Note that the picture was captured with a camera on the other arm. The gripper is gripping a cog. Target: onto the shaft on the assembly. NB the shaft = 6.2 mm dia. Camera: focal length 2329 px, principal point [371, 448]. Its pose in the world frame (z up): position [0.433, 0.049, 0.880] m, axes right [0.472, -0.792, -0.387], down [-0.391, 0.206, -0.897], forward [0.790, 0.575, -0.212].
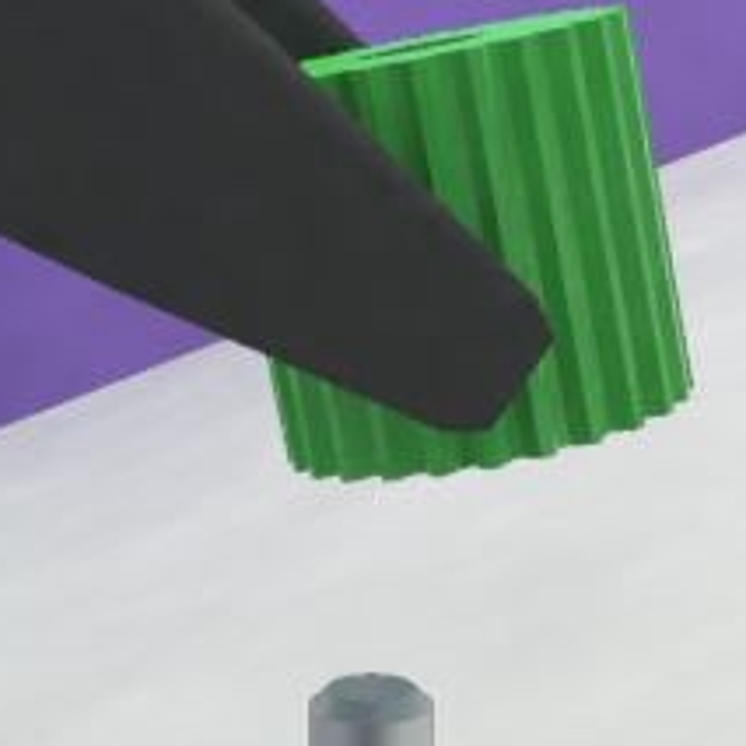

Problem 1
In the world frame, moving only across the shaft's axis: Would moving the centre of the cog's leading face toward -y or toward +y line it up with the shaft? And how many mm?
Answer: +y, 1.4 mm
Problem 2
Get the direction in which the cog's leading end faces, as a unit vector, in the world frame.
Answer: [-0.12, 0.17, -0.98]
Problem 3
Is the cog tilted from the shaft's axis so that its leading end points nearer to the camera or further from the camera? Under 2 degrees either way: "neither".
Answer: neither
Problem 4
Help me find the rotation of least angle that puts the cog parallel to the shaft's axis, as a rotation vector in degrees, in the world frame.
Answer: [10, 5, 0]
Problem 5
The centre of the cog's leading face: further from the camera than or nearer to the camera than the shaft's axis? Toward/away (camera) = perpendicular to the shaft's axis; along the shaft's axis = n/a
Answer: Further
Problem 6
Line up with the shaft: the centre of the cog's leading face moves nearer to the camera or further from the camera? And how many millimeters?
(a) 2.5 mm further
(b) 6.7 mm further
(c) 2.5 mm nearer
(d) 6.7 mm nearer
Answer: d
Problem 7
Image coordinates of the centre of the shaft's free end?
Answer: [371, 687]
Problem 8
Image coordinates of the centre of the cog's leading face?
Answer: [489, 422]
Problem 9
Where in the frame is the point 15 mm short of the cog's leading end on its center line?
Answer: [435, 132]
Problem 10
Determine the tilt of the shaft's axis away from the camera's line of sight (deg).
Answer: 72 degrees
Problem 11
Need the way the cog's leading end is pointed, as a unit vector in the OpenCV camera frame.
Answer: [0.19, 0.96, 0.21]
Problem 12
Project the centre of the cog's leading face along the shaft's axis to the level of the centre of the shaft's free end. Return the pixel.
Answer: [487, 647]
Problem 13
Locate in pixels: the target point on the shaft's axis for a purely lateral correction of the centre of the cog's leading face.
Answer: [371, 450]
